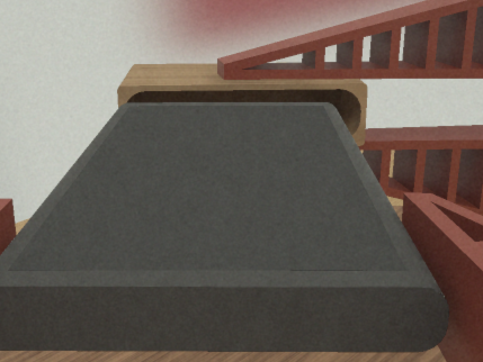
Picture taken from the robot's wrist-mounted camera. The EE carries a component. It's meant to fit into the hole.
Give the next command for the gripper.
Swing the component's tail end 3° to the right, pivoting on its tip. Move the component 4.5 mm to the right. Then guide it straight in.
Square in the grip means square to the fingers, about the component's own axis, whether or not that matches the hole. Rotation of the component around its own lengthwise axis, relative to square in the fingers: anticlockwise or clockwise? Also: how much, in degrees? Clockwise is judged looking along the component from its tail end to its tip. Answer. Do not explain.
0°
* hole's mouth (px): [242, 116]
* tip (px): [226, 118]
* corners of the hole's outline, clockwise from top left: [123, 91], [361, 88], [359, 140], [125, 143]
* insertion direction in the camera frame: [-0.02, -0.35, 0.94]
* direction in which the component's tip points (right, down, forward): [0.02, -0.35, 0.94]
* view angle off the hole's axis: 11°
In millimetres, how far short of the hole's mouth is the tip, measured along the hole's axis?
Can't tell exactly from nearly end-on: probably 0 to 17 mm. A look from the side would settle it.
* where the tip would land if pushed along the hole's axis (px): [226, 116]
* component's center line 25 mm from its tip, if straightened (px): [229, 139]
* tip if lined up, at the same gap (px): [243, 119]
